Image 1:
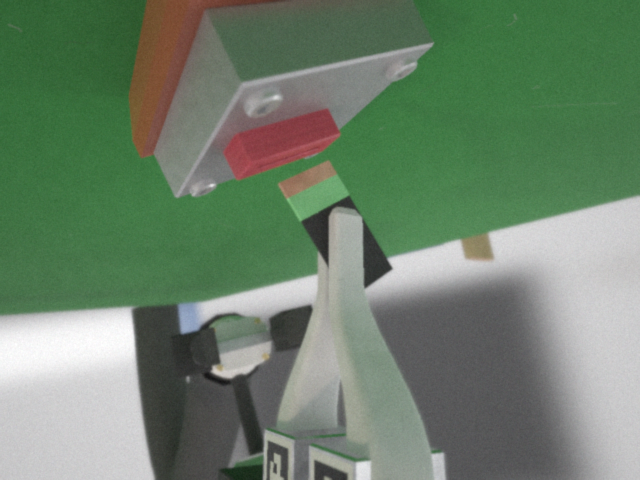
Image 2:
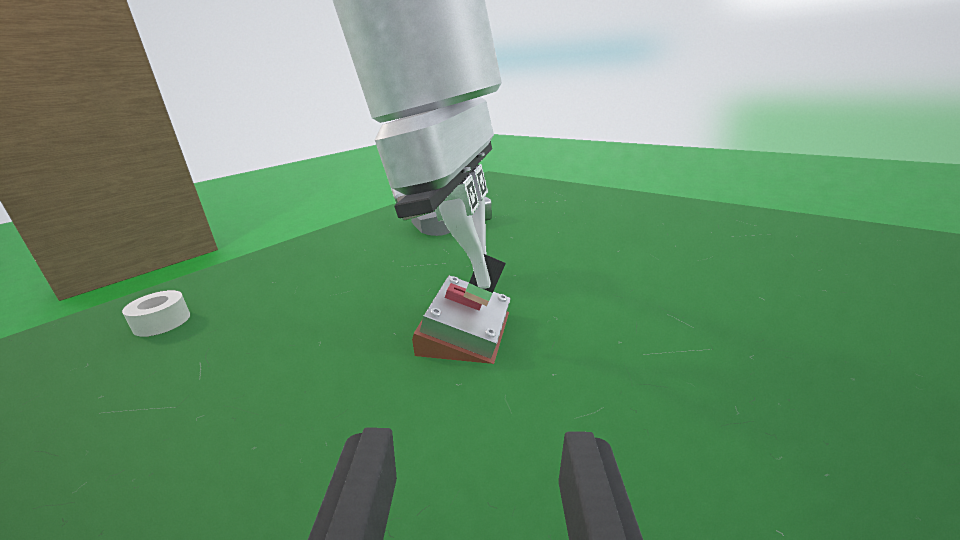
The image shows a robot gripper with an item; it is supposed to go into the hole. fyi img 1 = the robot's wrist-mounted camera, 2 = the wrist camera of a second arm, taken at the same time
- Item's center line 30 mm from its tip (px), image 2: (492, 259)
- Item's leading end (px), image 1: (304, 171)
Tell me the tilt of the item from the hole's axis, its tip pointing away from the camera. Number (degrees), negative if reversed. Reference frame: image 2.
-3
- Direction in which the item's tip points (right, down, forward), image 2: [-0.34, 0.83, 0.45]
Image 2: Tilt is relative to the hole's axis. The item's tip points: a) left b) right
a
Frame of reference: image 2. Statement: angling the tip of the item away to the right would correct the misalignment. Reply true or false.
true
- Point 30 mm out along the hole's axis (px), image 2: (479, 251)
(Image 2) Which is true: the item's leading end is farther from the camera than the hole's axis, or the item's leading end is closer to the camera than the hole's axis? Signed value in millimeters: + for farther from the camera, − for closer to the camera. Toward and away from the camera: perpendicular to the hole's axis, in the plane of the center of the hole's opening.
-9
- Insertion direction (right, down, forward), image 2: [-0.27, 0.83, 0.49]
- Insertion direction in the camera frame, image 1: [-0.44, -0.90, 0.01]
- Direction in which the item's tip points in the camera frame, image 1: [-0.51, -0.86, 0.02]
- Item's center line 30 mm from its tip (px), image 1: (369, 280)
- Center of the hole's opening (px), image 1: (290, 157)
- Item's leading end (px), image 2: (475, 301)
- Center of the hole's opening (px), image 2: (466, 292)
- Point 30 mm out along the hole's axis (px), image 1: (353, 284)
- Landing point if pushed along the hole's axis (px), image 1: (300, 163)
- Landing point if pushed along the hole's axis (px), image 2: (474, 303)
